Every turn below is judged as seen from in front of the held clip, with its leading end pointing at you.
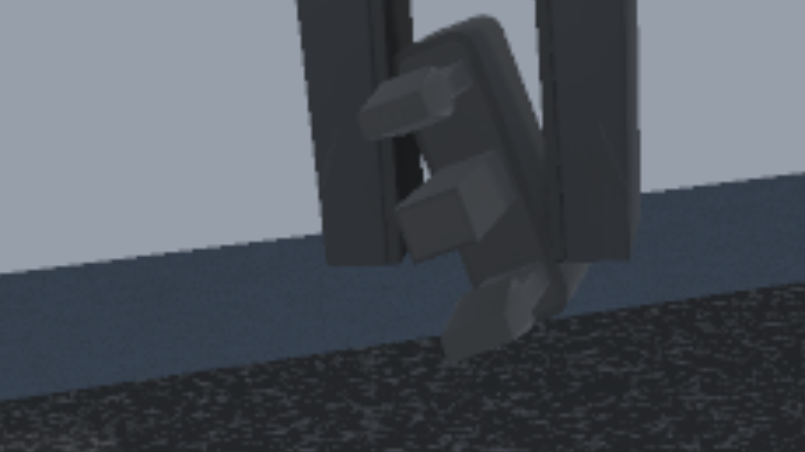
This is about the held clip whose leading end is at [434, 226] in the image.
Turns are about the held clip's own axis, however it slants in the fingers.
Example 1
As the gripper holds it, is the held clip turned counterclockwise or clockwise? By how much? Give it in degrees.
18.5° counterclockwise
